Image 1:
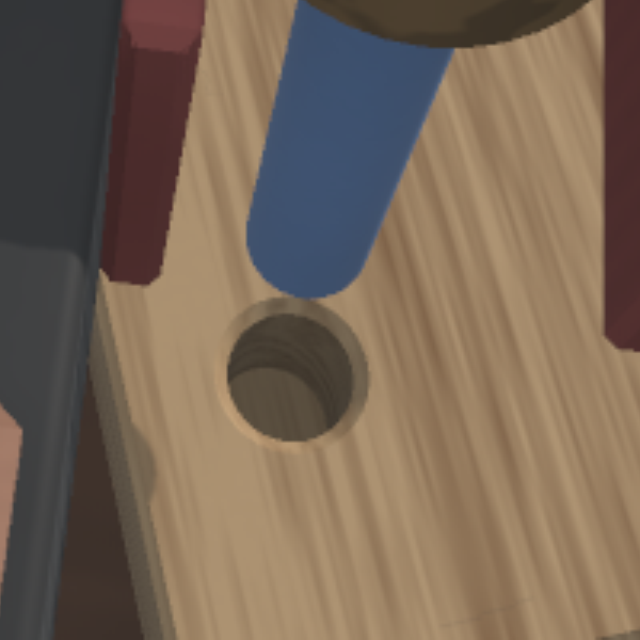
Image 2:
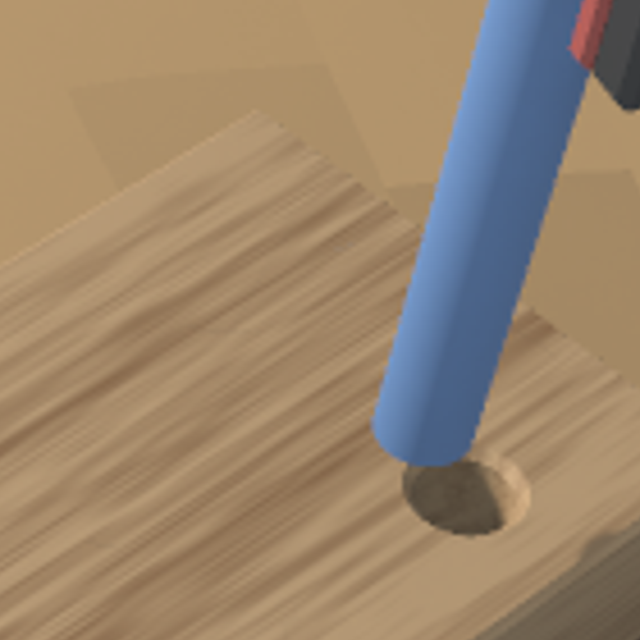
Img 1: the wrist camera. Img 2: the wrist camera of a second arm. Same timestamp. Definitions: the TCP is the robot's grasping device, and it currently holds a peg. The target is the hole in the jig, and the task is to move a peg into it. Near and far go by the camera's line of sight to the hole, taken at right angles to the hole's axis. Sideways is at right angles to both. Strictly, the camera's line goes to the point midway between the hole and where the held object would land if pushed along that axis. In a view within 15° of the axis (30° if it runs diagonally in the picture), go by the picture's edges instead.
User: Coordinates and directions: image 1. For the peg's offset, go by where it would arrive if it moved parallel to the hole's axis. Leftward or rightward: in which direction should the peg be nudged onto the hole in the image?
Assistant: Rightward
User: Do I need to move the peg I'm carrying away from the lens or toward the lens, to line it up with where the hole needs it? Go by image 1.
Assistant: I need to move it toward the lens.
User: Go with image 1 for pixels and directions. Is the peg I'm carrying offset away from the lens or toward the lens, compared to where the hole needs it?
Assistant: It's offset away from the lens.
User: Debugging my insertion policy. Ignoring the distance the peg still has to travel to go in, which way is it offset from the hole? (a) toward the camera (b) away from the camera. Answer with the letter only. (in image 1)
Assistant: b
